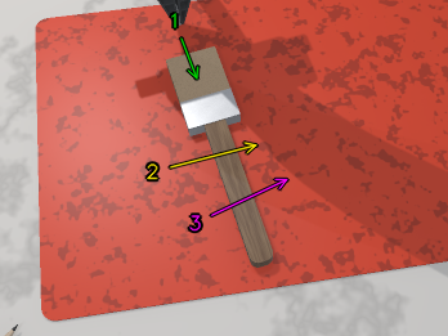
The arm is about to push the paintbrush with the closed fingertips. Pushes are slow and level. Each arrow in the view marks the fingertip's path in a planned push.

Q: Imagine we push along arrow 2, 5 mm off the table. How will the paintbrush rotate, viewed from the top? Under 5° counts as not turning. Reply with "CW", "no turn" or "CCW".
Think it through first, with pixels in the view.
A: The push goes from (170, 167) to (255, 145).
In the view, it goes mostly right.
The center of mass is at (217, 132).
The push's line passes below the center of mass.
Pushing right, below the center of mass, turns it counterclockwise.
Answer: CCW
